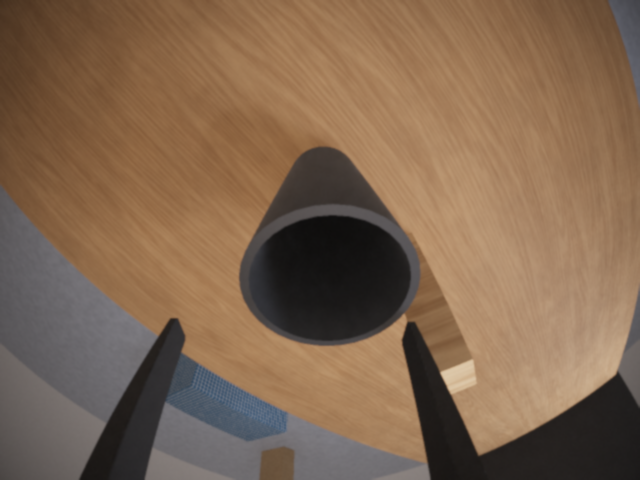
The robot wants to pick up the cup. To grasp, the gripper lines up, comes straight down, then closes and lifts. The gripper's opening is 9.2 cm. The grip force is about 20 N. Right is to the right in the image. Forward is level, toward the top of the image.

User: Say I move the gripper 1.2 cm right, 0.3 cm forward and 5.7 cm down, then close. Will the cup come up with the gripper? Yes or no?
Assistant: Yes

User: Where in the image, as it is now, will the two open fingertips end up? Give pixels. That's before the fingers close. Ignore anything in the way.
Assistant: [234, 247] and [401, 247]

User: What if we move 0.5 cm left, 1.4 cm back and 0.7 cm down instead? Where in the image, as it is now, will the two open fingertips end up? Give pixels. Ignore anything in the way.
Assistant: [186, 335] and [384, 340]

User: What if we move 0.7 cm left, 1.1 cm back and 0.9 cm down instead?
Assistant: [181, 327] and [380, 332]
